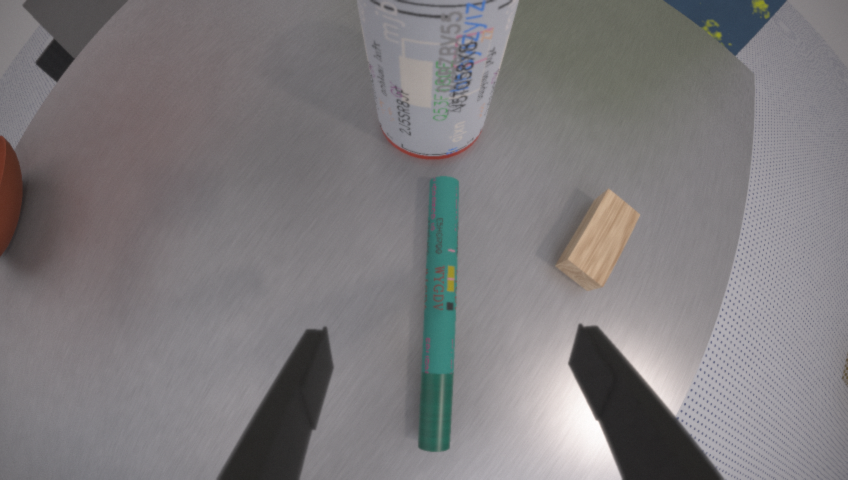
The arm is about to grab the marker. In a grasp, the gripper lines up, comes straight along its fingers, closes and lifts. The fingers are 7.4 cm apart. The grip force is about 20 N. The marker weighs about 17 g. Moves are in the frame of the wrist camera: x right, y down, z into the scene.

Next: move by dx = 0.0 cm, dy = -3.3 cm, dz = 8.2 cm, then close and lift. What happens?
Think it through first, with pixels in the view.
Open fingertips: (370, 238) and (512, 239)
Their height above the table: 1.0 cm
Way in: clear.
The fingers overlap it by 1.2 cm from their tips.
Width at the pads: 1.5 cm
Once gripped, the pads press on it head-on.
Weight: about 17 g
Center of mass: (440, 313)
The pads can hold that.
Answer: It's held firmly, and lifts cleanly.

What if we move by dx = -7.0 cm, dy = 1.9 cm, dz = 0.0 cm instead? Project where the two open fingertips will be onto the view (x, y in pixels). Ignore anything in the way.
(161, 378) and (348, 406)

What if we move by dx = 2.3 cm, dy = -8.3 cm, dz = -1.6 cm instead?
(404, 47) and (649, 73)

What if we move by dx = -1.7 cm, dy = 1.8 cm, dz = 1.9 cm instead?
(301, 377) and (504, 380)

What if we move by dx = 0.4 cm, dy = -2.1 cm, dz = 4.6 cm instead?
(367, 265) and (542, 265)
